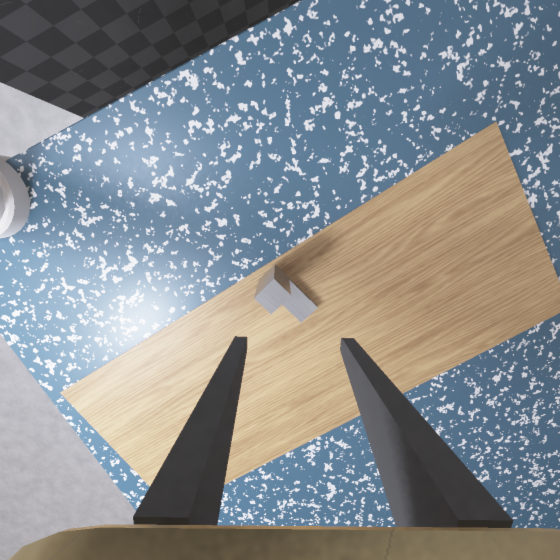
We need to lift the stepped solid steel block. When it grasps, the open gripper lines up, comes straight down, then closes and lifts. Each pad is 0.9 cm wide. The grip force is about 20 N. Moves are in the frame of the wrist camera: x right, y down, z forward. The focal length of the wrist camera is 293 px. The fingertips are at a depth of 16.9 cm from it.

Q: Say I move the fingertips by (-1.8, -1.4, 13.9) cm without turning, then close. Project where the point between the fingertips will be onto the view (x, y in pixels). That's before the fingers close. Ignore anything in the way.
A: (270, 301)

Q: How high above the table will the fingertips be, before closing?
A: 3.5 cm

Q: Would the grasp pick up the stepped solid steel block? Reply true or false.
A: false
